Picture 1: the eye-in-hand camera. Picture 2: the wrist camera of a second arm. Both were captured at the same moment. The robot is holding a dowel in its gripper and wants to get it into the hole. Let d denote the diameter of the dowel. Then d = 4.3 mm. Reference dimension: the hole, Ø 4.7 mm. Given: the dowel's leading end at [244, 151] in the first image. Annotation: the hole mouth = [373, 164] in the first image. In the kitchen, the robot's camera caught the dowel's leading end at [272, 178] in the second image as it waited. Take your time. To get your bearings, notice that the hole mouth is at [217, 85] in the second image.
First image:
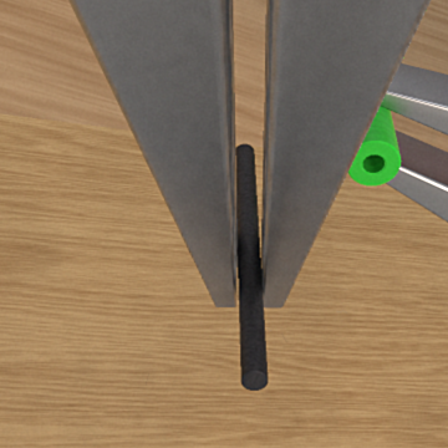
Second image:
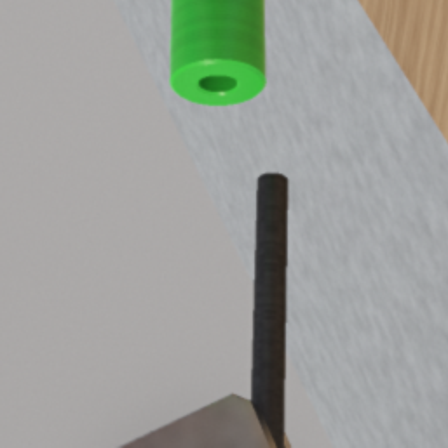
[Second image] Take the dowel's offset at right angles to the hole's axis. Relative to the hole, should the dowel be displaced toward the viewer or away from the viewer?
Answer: Toward the viewer
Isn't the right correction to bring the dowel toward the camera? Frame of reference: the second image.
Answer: Yes
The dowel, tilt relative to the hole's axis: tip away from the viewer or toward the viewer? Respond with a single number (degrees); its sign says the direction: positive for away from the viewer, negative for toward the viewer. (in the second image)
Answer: 0.7
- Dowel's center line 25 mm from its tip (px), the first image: [247, 219]
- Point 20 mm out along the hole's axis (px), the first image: [383, 220]
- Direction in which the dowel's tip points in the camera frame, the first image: [-0.02, -0.59, 0.81]
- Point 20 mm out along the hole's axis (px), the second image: [217, 244]
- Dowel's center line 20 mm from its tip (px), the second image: [269, 322]
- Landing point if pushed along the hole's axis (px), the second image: [272, 176]
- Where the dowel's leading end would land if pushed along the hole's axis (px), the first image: [244, 151]
